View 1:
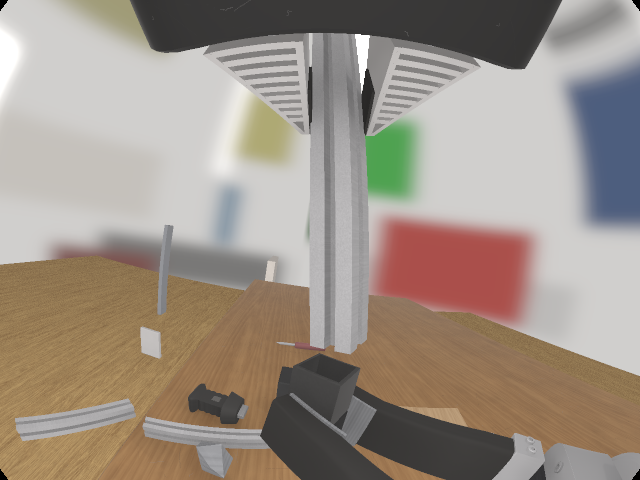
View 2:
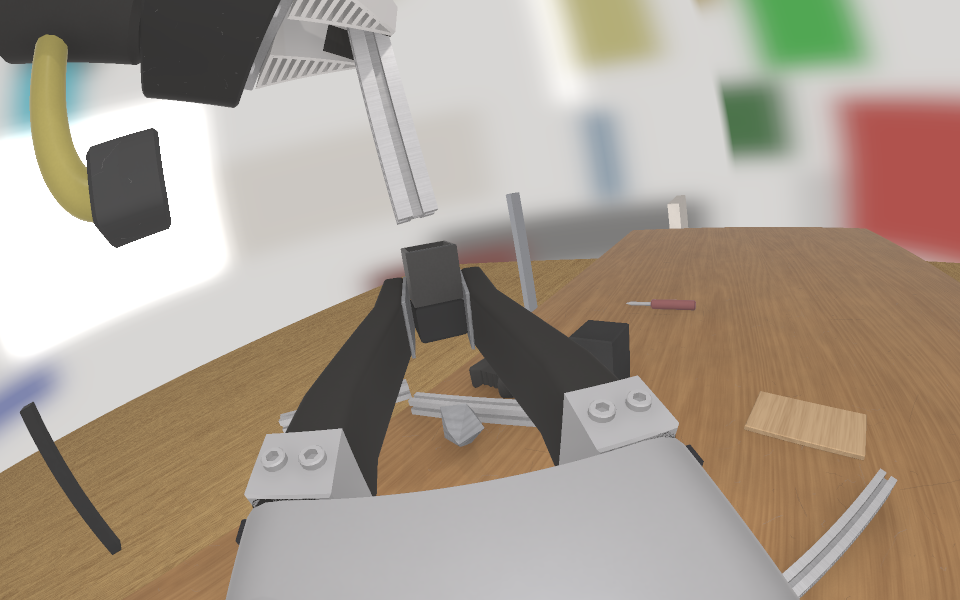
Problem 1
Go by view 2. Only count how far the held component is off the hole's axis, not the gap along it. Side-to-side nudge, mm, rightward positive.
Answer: 2.1 mm
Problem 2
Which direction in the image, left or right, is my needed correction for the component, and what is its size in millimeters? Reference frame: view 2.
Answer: Right, 2.1 mm
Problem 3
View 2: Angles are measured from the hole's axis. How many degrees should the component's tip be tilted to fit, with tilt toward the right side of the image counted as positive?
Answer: -8°
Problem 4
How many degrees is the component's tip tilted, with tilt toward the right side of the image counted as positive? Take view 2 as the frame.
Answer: 8°
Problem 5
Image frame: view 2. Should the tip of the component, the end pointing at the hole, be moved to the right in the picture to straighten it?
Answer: No
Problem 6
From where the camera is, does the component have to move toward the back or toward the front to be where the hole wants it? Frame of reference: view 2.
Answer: back
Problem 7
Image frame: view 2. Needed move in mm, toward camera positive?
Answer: -3.3 mm
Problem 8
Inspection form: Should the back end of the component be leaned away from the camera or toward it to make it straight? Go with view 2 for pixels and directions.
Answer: The back end should be leaned 8° toward the camera.
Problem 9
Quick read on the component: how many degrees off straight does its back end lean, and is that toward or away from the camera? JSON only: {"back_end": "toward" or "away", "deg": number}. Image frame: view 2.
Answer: {"back_end": "away", "deg": 8}
